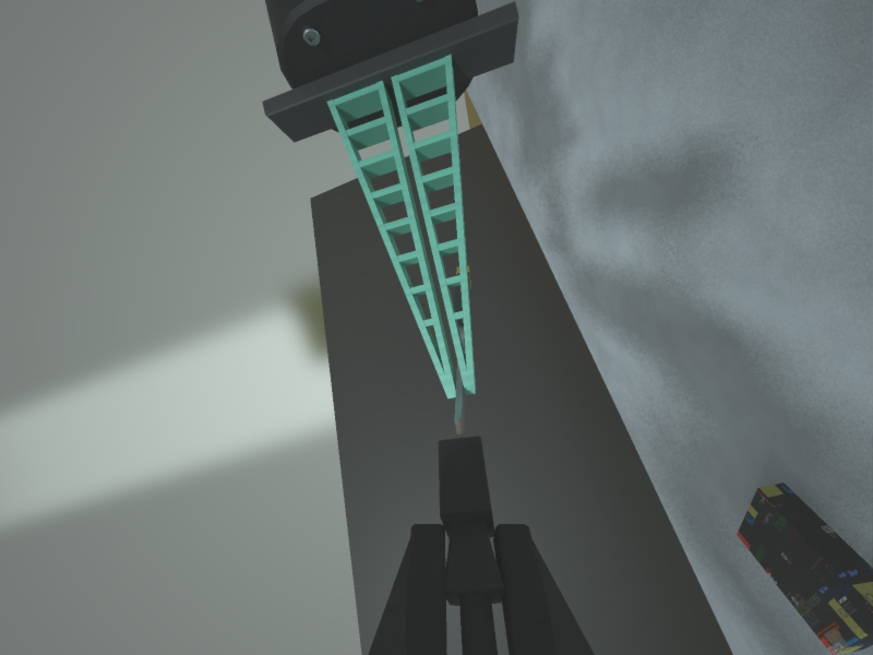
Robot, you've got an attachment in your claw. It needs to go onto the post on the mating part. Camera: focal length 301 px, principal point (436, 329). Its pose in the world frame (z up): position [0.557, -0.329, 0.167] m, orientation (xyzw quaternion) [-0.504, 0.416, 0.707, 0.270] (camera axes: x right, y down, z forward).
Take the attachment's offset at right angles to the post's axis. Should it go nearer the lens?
No
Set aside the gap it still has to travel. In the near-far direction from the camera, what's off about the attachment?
It's too near the camera.
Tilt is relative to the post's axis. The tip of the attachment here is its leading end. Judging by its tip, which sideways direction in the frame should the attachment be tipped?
Right
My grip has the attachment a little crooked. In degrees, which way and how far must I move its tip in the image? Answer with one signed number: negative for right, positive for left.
-6°
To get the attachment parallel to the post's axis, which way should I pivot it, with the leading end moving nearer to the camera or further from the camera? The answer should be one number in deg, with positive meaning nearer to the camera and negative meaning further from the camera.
-4
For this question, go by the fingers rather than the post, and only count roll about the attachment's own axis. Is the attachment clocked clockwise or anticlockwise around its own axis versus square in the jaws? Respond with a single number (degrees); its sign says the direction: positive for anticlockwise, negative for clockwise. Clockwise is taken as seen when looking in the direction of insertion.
9
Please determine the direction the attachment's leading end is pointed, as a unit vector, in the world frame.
[0.11, 0.99, -0.06]
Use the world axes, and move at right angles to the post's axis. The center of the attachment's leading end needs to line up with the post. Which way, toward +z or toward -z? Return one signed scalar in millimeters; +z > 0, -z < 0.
1.5
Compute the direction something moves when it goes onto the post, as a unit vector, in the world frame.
[0.00, 0.99, -0.13]
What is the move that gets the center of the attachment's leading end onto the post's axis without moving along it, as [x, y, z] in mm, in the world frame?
[-0.8, 0.2, 1.5]
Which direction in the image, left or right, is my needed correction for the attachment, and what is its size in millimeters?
Left, 1.1 mm
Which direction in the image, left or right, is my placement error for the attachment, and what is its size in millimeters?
Right, 1.1 mm
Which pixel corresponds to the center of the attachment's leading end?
(462, 453)
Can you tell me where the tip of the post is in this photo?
(459, 427)
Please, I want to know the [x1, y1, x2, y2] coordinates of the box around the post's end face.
[454, 419, 463, 434]
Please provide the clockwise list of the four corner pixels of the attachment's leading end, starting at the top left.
(437, 439), (480, 435), (485, 466), (446, 470)
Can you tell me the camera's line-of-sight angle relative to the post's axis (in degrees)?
51°
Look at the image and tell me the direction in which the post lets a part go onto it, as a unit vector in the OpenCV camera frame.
[0.09, -0.55, 0.83]
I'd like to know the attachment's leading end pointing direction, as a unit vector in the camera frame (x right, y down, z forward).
[-0.02, -0.61, 0.79]
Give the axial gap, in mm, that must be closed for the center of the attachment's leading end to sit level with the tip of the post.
9.9 mm
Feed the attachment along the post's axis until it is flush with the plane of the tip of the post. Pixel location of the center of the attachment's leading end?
(463, 424)
